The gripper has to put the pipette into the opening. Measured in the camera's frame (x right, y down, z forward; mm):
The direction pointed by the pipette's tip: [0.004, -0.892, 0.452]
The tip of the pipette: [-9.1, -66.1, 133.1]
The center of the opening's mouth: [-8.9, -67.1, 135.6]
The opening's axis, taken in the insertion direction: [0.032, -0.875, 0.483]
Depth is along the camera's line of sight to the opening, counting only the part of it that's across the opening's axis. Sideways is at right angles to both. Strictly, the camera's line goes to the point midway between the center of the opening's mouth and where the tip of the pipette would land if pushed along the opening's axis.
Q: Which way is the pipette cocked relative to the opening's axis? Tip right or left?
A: Left
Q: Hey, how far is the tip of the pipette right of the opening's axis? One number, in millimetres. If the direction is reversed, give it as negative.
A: -0.4
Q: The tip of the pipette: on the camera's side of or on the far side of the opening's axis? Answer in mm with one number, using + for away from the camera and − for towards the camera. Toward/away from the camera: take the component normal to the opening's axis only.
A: -1.6
